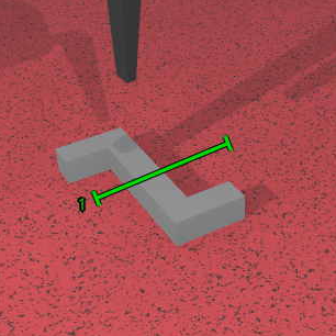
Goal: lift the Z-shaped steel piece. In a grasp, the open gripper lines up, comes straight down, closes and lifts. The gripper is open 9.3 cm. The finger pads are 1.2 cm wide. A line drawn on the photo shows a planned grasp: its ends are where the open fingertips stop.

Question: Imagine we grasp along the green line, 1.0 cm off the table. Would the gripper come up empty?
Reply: No
